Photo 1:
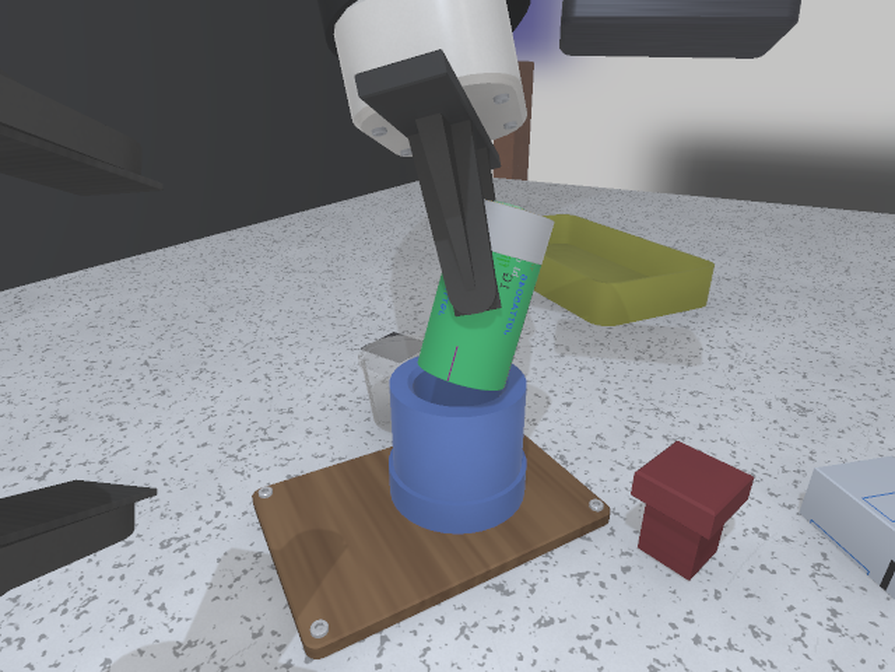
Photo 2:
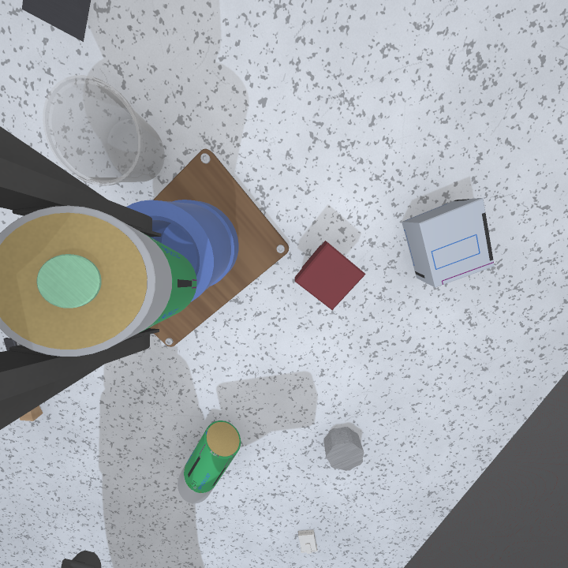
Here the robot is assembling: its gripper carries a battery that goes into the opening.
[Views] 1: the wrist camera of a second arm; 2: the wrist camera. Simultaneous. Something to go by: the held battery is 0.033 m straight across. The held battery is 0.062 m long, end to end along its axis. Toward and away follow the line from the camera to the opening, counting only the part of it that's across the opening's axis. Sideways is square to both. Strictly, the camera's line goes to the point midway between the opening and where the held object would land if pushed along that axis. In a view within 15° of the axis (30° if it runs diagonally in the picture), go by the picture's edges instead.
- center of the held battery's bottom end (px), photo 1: (461, 374)
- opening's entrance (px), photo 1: (458, 380)
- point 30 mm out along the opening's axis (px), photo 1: (458, 308)
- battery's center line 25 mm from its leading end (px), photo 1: (479, 308)
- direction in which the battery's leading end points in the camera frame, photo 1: [-0.27, 0.95, 0.18]
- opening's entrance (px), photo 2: (159, 257)
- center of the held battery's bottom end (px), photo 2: (160, 282)
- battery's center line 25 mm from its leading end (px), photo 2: (138, 282)
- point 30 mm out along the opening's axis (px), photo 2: (117, 272)
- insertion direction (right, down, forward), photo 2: [0.02, -0.29, 0.96]
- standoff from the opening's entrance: 8.3 mm
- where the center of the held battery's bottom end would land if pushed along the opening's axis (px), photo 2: (168, 278)
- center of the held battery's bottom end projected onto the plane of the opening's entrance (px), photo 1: (460, 394)

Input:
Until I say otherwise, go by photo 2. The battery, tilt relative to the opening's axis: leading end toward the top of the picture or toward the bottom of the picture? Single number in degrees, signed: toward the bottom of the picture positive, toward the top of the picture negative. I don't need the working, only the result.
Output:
+10.1

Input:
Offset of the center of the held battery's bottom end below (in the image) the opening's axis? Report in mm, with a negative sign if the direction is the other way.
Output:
+10.8

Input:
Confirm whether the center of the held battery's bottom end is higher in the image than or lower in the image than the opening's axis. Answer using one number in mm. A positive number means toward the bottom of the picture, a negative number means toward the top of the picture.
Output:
+10.8

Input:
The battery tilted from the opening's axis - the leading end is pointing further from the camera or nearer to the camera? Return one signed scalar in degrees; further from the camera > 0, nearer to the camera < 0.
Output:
+18.4

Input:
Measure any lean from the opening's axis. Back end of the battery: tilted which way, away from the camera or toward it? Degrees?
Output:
Toward the camera, 18.4°
